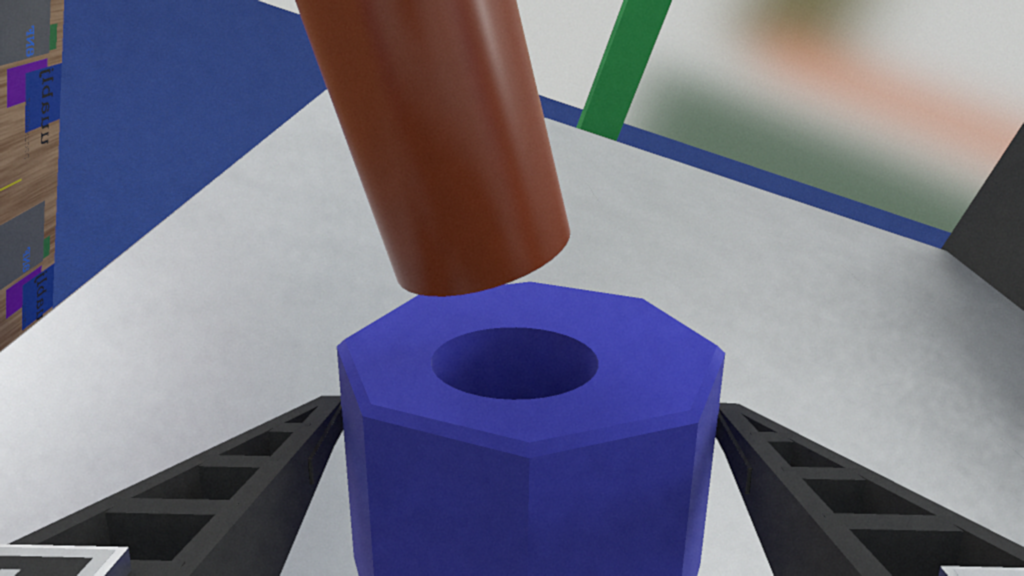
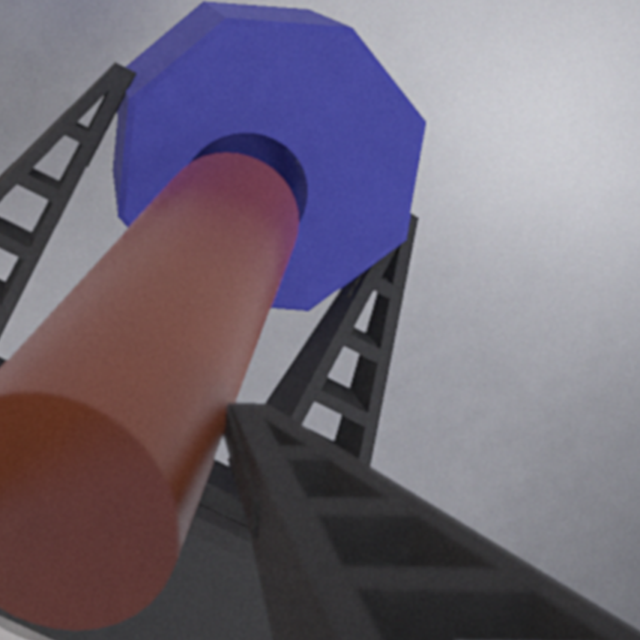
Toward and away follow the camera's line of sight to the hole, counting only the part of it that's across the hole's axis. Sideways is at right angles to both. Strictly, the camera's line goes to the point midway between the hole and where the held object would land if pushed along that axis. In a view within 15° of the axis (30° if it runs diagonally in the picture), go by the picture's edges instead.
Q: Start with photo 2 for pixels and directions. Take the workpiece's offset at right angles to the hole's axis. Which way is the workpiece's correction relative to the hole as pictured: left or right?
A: Right

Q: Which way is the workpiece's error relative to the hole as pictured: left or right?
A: Left

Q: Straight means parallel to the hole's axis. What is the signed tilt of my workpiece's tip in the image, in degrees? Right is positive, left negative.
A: 14.5°
